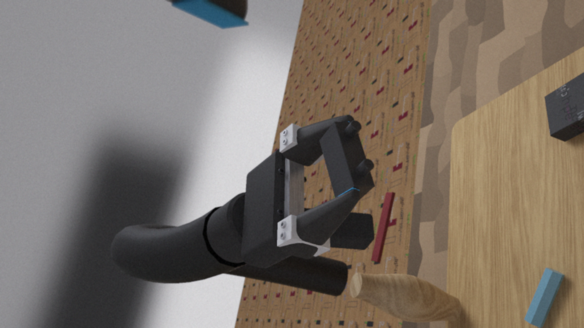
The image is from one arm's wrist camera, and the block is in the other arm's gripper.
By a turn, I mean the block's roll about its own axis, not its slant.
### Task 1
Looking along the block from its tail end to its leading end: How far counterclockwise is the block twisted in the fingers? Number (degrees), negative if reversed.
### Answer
-14

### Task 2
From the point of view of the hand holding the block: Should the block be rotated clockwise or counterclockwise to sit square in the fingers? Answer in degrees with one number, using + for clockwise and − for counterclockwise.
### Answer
-14

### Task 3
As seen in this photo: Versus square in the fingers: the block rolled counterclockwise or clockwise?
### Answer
Counterclockwise
